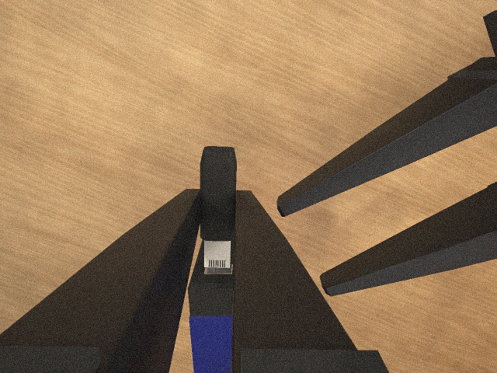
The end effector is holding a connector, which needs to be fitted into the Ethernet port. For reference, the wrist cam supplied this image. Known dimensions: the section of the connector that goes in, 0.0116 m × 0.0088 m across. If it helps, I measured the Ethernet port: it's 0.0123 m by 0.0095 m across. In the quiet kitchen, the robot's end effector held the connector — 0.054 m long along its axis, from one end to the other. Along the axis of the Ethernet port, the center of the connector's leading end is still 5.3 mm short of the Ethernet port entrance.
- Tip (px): (217, 264)
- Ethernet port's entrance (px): (218, 269)
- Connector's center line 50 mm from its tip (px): (218, 158)
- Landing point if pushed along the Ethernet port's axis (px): (217, 273)
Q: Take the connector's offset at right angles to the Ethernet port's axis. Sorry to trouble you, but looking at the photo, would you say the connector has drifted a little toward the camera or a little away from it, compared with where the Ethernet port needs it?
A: toward
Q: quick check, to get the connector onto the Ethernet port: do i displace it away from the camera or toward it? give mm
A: away from the camera, 4.0 mm
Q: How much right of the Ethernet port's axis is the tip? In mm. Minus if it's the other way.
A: -0.5
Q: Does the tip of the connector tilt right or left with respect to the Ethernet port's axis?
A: Left
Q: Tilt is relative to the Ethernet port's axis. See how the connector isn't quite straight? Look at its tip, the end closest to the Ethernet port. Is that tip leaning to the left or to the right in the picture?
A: Left
